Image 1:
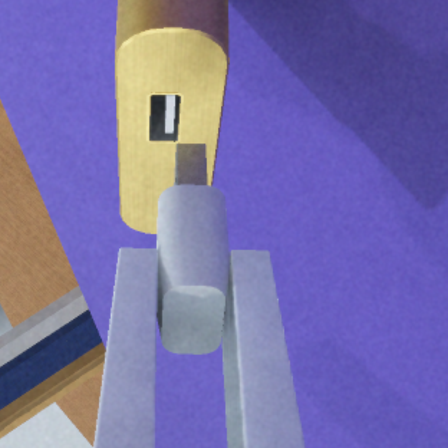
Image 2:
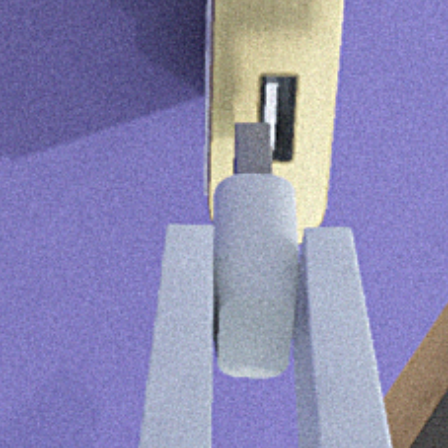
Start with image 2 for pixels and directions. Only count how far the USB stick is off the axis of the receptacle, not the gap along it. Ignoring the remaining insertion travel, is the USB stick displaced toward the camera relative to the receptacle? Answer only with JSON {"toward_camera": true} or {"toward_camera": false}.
{"toward_camera": false}
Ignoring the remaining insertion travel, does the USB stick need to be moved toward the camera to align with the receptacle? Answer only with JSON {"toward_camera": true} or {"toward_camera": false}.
{"toward_camera": true}
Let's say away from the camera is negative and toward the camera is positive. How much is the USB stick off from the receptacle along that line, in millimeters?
-0.6 mm
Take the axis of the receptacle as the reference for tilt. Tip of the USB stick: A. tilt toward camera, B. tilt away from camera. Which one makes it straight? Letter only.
B
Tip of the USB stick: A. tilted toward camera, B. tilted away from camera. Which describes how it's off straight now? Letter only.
A
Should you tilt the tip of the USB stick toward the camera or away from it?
away
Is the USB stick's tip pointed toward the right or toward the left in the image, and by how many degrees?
Toward the right, 3°
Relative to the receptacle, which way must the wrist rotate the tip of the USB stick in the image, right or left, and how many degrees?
Left, 3 degrees
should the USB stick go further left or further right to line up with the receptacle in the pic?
further right
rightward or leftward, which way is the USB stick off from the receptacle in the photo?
leftward
